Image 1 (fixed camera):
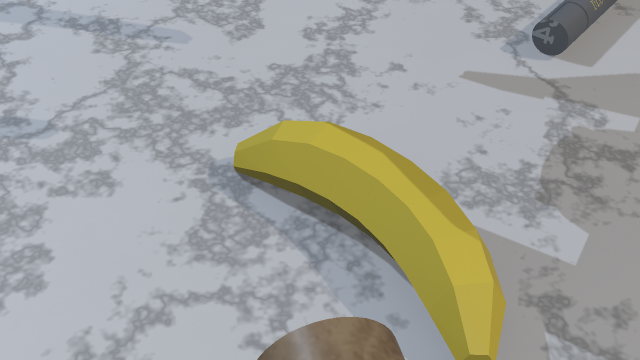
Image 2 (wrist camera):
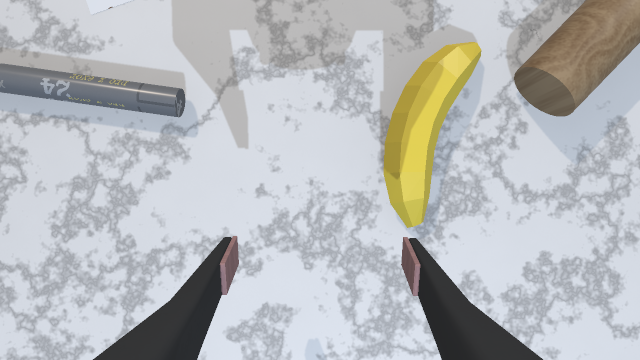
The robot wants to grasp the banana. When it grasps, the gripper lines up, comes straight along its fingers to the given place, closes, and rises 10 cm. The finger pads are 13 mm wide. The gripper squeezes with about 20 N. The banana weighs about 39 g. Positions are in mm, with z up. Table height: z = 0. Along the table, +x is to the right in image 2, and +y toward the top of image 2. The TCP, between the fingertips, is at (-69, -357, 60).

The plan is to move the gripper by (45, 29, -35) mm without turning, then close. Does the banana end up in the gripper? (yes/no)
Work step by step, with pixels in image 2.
Open fingertips: (341, 185) and (476, 185)
Their height above the table: 25 mm
Way in: clear.
Between the pads: nothing. They close 3 mm short of it.
Answer: no

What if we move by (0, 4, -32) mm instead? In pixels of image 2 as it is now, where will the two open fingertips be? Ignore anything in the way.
(250, 235) and (388, 235)

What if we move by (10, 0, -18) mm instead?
(266, 245) and (415, 246)

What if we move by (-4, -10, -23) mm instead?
(239, 266) and (384, 267)

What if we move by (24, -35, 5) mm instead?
(293, 338) and (464, 339)

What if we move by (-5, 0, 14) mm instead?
(218, 254) and (395, 254)

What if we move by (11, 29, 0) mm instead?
(264, 182) and (426, 183)

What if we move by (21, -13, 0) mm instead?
(288, 281) and (452, 282)

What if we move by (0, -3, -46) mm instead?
(255, 245) and (385, 246)
